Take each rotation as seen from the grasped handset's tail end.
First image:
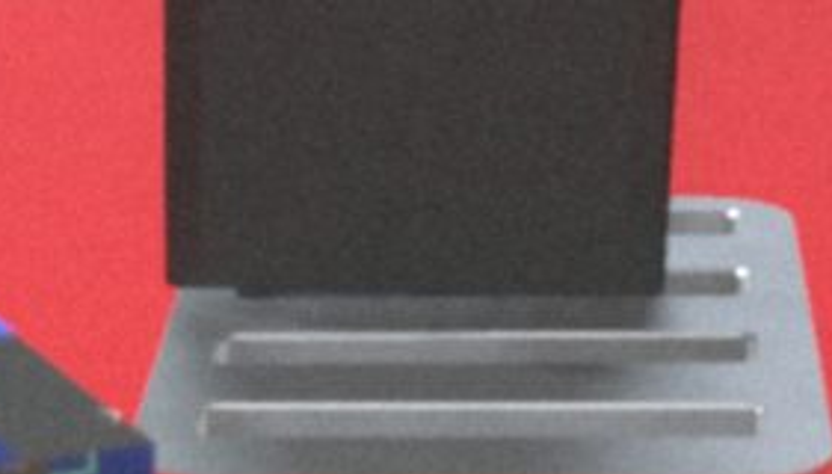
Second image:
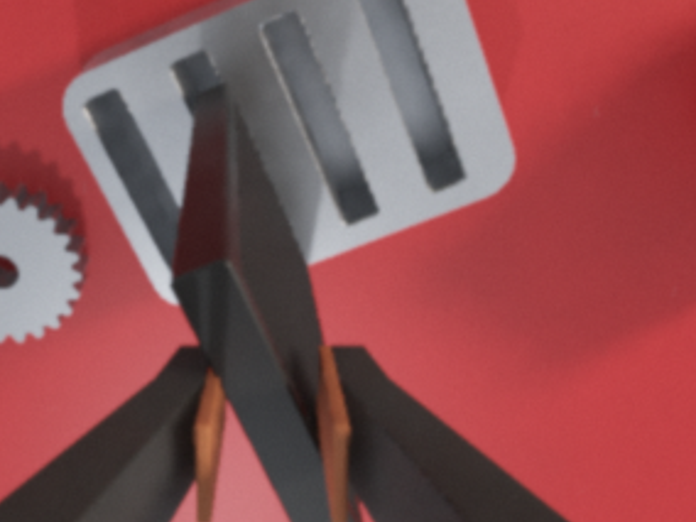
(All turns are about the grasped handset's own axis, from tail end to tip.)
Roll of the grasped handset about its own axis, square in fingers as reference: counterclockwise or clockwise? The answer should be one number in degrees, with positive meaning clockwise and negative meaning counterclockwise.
-22.6
